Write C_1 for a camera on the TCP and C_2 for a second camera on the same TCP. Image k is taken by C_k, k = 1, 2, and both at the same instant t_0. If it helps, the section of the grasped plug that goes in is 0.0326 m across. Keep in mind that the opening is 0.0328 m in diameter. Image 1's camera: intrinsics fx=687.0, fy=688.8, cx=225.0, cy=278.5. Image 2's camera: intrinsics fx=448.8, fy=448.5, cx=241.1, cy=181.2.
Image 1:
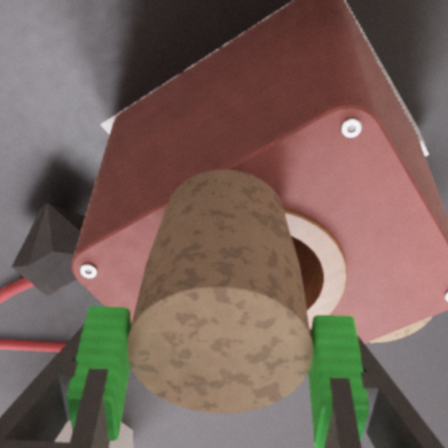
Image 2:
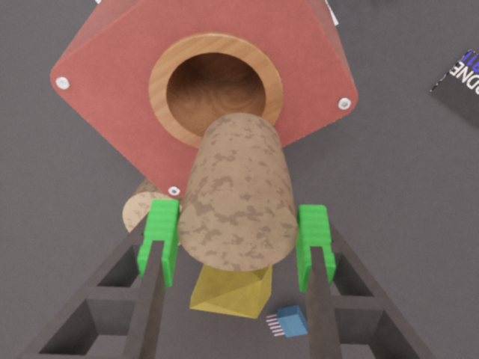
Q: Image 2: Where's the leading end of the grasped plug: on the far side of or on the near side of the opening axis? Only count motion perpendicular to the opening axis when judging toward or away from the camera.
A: far side
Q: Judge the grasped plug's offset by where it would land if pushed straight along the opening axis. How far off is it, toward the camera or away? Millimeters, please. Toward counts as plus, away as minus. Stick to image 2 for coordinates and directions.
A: -18.1 mm
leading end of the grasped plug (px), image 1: (225, 220)
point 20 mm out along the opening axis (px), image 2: (211, 134)
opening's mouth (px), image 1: (258, 281)
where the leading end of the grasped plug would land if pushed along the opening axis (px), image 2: (241, 145)
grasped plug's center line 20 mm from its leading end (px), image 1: (222, 278)
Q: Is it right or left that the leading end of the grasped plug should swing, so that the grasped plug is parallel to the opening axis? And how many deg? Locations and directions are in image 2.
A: 0°
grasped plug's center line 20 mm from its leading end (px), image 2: (239, 183)
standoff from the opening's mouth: 0.2 mm
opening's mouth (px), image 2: (216, 99)
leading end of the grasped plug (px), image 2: (241, 145)
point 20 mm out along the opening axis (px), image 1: (259, 340)
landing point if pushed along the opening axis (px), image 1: (225, 220)
